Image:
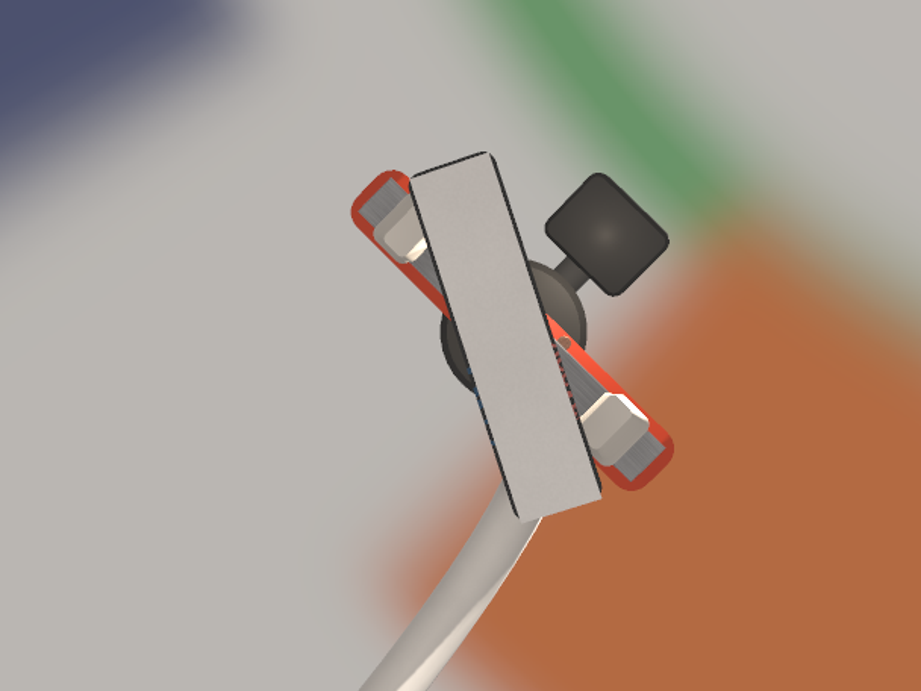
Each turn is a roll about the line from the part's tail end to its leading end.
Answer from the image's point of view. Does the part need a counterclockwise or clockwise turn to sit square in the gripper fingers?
counterclockwise
